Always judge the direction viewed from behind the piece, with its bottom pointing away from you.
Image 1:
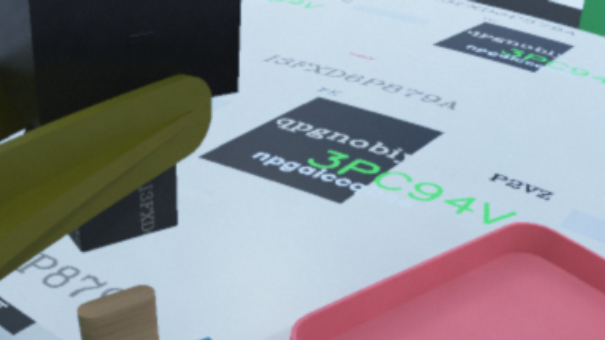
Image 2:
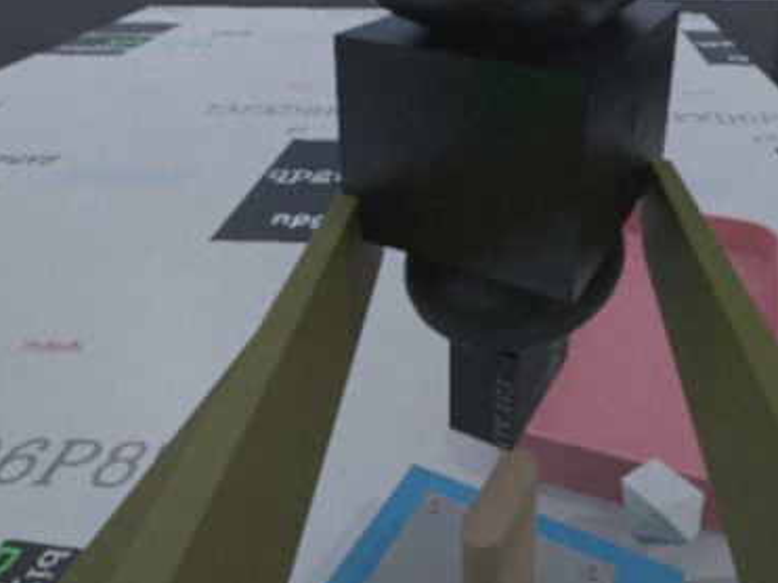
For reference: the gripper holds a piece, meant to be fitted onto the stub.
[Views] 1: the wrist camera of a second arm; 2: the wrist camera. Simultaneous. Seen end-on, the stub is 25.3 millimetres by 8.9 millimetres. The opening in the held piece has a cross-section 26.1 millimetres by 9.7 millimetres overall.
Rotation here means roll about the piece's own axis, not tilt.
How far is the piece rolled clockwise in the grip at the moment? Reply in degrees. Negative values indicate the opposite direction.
25
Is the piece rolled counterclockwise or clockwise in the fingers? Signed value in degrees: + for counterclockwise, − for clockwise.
-25
